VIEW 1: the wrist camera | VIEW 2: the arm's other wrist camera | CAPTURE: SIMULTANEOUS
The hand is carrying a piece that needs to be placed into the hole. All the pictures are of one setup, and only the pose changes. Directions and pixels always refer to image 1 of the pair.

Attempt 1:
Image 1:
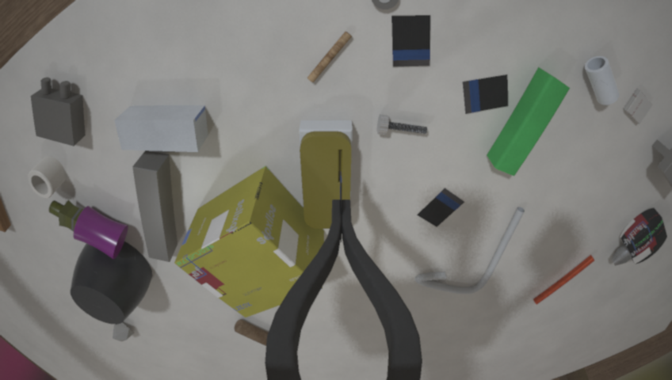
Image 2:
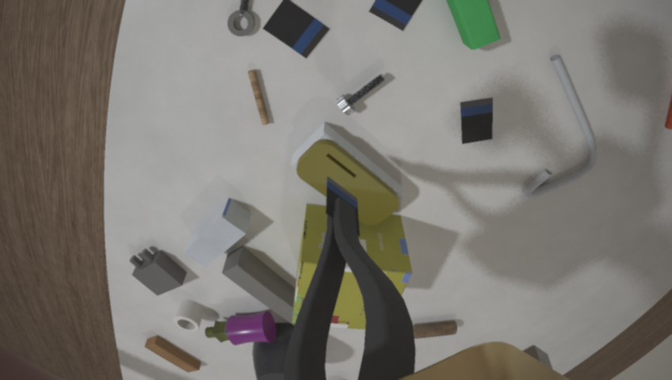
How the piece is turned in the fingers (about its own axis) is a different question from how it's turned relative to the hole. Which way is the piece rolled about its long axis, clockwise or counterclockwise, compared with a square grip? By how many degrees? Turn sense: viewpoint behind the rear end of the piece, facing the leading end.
0°
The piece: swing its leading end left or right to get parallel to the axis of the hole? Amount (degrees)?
0°
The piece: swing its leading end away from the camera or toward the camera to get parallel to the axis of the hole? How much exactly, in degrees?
0°
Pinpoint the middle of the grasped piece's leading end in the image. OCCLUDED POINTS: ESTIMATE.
(340, 188)
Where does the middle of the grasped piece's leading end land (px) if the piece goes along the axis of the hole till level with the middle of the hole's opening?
(340, 166)

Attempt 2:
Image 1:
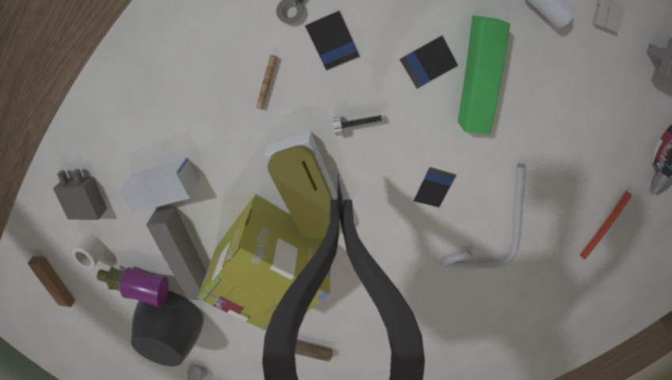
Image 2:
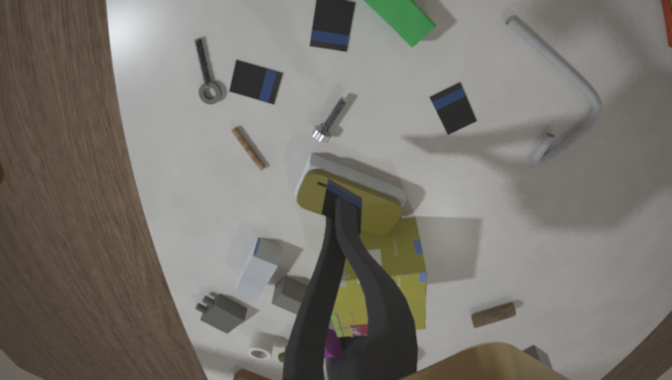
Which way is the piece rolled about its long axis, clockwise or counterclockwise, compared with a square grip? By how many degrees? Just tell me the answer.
Counterclockwise, 10°
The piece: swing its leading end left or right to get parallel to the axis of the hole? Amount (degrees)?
Left, 1°
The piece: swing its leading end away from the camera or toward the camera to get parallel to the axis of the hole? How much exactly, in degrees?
Toward, 3°
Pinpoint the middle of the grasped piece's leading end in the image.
(342, 190)
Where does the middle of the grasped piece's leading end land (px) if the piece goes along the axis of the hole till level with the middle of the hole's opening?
(341, 164)

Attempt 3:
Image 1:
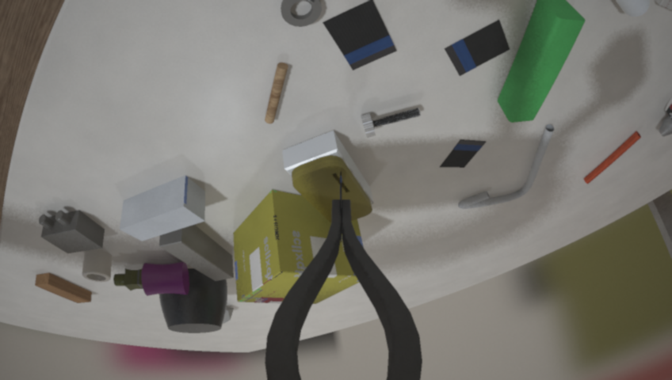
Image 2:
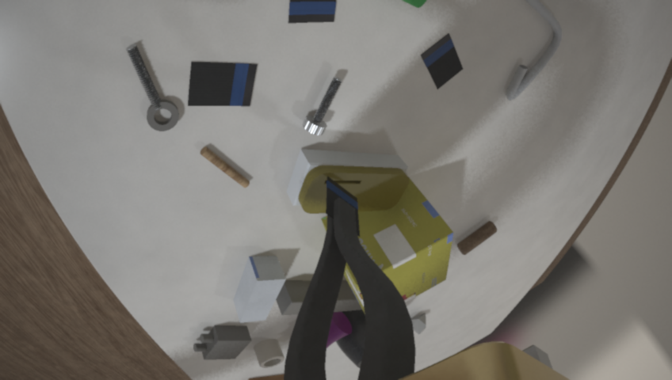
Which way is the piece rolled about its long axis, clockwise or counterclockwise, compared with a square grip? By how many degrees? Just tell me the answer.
0°
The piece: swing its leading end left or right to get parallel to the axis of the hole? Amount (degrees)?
Left, 6°
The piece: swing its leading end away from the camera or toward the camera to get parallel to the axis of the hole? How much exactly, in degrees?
Toward, 24°
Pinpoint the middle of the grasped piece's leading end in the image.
(340, 188)
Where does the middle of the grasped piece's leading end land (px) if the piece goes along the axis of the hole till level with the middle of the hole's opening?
(339, 181)

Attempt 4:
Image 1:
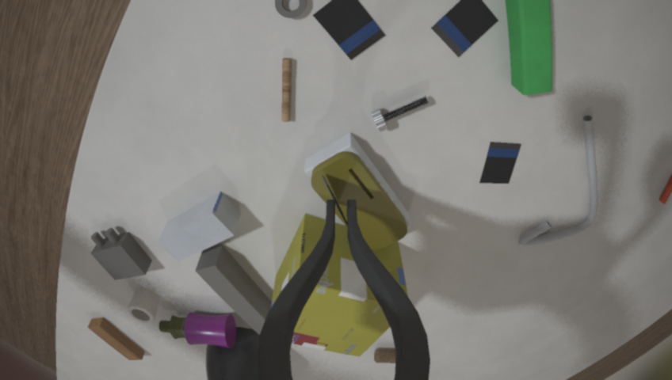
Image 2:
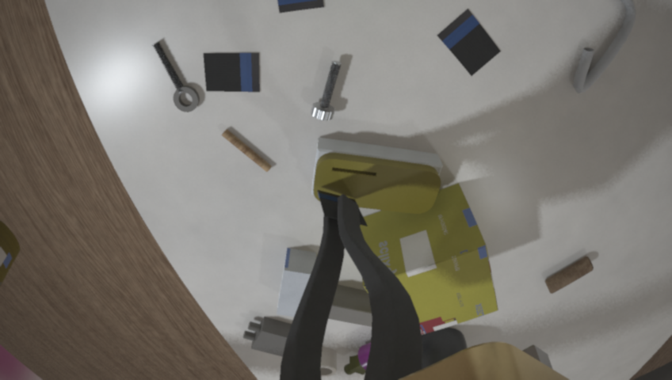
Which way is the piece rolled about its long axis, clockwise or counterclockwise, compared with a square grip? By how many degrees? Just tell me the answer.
Counterclockwise, 23°
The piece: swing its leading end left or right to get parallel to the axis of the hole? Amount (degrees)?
Right, 16°
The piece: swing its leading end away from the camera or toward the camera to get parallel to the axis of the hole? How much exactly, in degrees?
Toward, 1°
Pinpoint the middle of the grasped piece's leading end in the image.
(330, 190)
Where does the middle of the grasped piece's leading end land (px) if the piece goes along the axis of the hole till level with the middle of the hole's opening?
(330, 188)

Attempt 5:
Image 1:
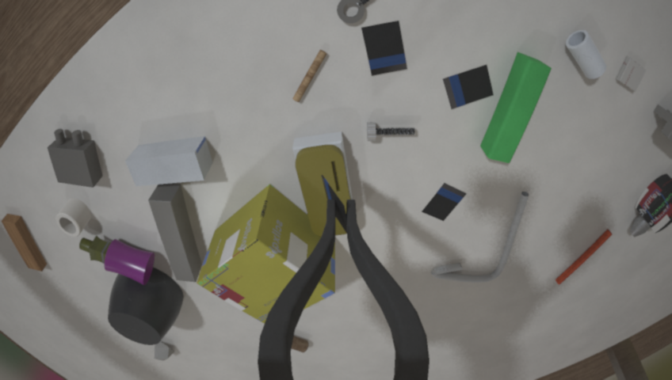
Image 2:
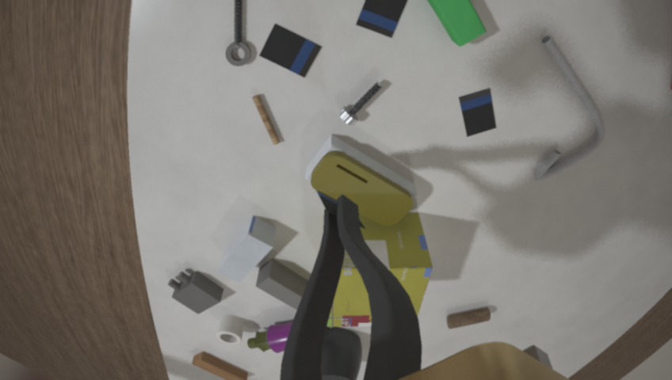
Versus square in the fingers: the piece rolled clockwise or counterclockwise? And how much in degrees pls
Counterclockwise, 11°
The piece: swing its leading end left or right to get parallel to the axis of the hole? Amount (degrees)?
Right, 21°
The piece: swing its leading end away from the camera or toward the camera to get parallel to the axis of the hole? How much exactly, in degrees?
Toward, 5°
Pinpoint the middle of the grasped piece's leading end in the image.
(325, 191)
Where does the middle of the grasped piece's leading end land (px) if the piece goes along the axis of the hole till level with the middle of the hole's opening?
(326, 162)
